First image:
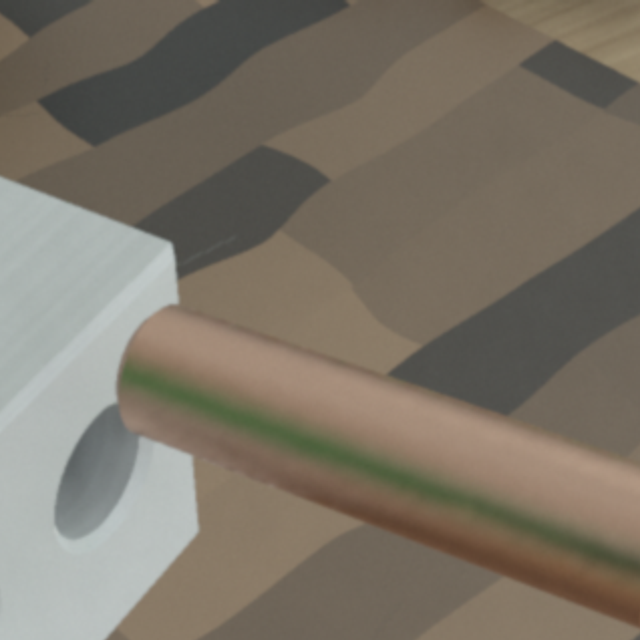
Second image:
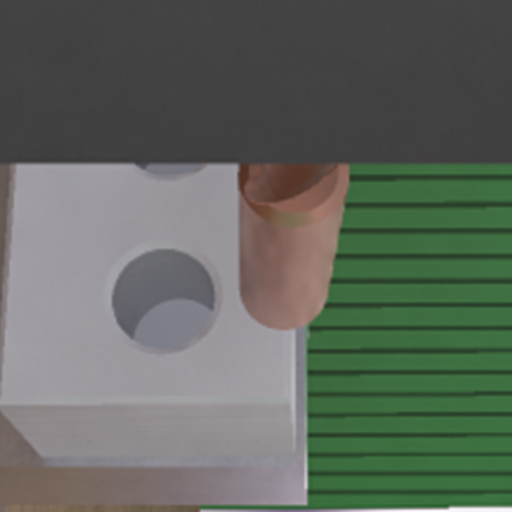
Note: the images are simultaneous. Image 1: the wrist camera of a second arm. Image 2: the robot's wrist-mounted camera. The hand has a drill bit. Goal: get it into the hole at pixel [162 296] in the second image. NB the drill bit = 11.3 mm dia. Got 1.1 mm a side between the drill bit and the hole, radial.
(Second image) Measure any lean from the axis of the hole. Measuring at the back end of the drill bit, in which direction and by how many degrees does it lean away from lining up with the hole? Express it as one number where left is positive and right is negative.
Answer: -2°
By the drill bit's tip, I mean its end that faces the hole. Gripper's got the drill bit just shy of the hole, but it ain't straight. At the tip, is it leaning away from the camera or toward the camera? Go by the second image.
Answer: Away
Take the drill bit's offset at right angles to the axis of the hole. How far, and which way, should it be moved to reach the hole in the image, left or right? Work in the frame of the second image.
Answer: 15.3 mm left
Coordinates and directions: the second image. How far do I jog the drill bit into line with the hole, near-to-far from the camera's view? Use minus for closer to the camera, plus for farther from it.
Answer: +4.1 mm
